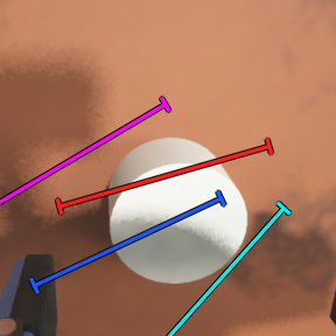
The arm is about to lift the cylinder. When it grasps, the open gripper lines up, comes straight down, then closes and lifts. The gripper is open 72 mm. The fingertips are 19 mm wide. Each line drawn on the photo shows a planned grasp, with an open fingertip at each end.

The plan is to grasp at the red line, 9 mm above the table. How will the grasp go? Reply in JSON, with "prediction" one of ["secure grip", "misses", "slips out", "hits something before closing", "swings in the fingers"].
{"prediction": "secure grip"}
